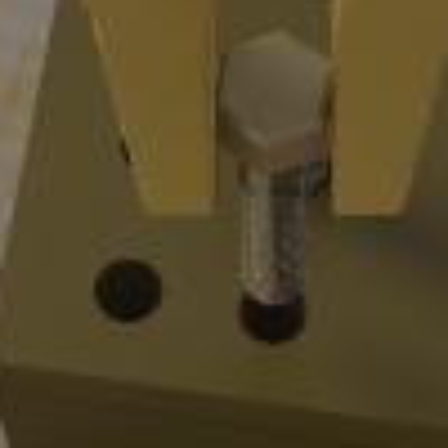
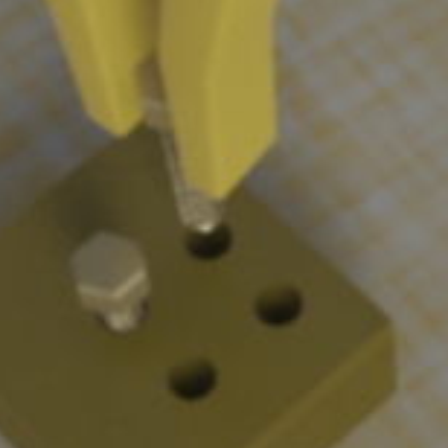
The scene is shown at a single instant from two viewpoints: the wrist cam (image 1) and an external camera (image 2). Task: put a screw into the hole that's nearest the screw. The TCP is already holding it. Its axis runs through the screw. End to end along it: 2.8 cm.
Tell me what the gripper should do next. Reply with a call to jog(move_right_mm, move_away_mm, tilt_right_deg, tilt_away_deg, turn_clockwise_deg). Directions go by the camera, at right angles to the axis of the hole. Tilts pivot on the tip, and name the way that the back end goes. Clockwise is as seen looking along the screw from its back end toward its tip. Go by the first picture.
jog(-0.2, 0.1, 0, 0, 0)
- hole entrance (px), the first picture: [273, 312]
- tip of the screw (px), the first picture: [275, 278]
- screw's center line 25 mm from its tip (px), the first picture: [273, 108]
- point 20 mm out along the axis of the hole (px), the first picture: [273, 188]
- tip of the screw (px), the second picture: [201, 212]
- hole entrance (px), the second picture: [207, 239]
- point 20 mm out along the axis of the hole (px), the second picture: [188, 148]
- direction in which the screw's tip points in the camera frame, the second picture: [0.04, 0.40, 0.92]
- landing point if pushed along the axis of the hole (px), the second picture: [207, 238]
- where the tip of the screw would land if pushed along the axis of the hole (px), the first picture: [275, 312]
